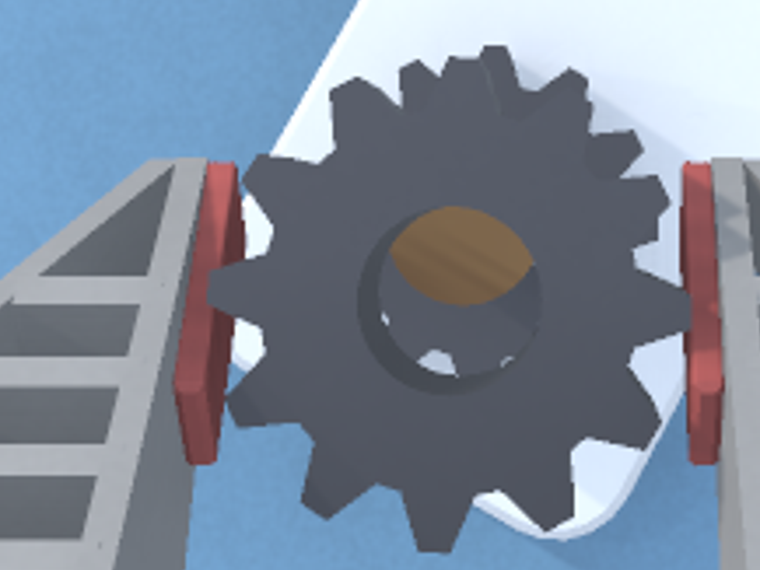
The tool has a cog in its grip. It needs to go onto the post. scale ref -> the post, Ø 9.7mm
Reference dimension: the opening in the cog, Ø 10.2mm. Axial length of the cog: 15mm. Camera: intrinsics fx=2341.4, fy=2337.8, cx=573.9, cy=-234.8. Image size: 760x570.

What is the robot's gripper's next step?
Move the cog 3.8 mm toward the top of the picture. Then slide it straight on.
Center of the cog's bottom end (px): [461, 289]
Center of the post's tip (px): [463, 225]
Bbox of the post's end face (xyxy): [386, 147, 541, 304]
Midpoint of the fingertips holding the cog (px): [461, 199]
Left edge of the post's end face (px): [386, 225]
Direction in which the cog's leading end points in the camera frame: [0.00, 0.18, 0.98]
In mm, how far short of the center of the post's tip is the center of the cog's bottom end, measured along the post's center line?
Can't tell exactly from nearly end-on: probably 0 to 15 mm. A look from the side would help.
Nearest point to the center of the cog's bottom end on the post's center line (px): [462, 226]
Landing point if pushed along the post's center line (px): [463, 288]
